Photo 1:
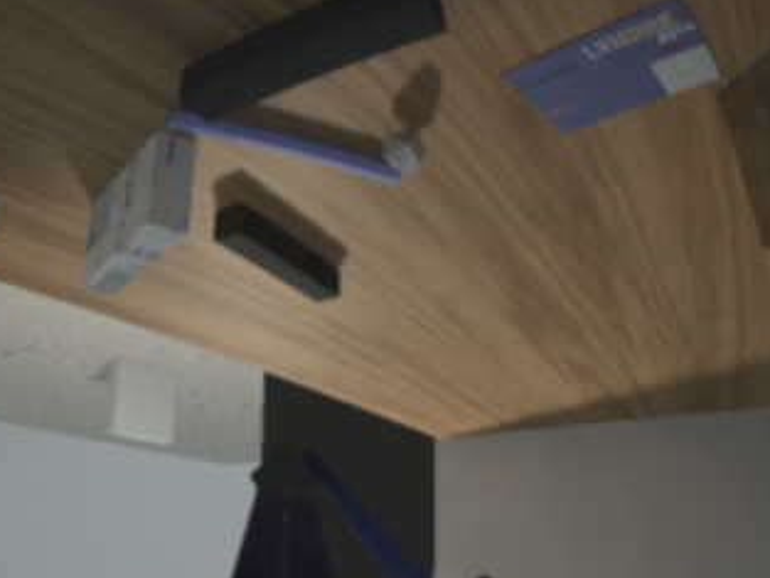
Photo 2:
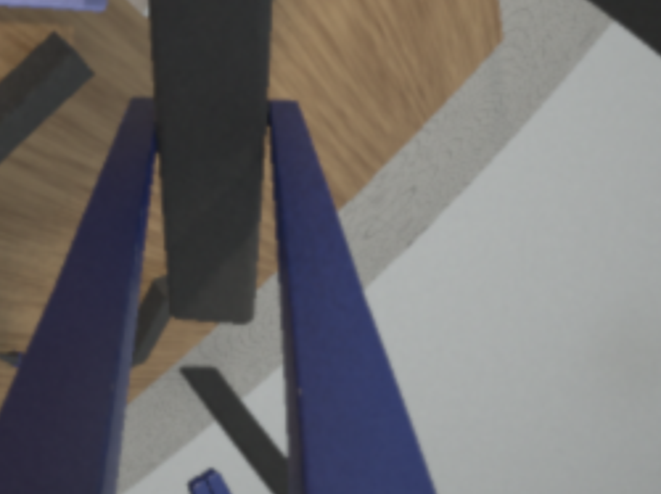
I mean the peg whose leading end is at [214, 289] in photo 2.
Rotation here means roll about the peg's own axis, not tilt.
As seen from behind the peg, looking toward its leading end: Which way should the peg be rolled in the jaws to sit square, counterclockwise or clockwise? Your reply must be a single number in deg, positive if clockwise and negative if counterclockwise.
-5
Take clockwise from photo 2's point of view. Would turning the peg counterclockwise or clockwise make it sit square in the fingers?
Counterclockwise
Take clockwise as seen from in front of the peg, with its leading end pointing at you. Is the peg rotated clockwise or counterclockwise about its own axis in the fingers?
Counterclockwise
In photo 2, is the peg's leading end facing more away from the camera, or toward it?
Away
